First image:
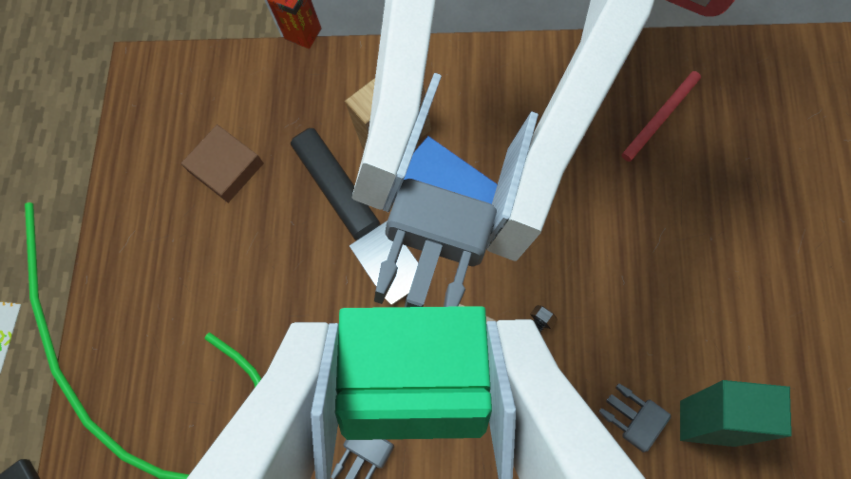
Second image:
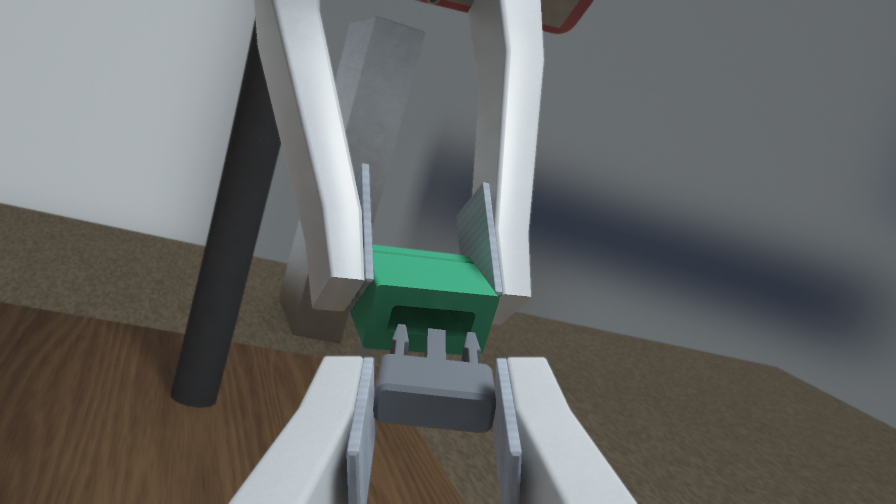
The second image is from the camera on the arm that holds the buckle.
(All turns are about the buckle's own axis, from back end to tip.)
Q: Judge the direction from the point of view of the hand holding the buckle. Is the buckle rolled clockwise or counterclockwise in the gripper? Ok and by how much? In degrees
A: clockwise, 7°
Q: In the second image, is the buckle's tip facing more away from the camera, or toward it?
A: away
